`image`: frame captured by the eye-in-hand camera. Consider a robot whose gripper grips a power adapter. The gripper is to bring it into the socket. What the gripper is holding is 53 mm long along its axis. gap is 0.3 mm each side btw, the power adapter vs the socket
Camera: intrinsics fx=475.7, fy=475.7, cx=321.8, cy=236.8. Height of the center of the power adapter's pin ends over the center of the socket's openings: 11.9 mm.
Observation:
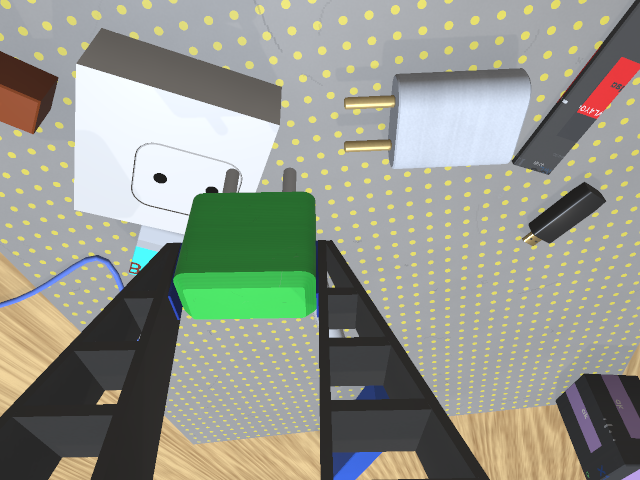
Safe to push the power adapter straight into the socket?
No. Twist the power adapter 21 degrees clockwise, as seen from its tail end. Shift the power adapter 24.5 mm to the left and 22.2 mm away from the viewer. Then guide it straight in.
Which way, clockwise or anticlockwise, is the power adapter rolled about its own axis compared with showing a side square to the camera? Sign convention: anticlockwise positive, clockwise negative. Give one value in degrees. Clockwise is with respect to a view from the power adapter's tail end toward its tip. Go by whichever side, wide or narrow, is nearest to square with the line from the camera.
11
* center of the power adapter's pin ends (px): (261, 172)
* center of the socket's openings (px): (186, 184)
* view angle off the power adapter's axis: 40 degrees
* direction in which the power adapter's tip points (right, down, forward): [-0.01, -0.73, 0.68]
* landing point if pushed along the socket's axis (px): (263, 151)
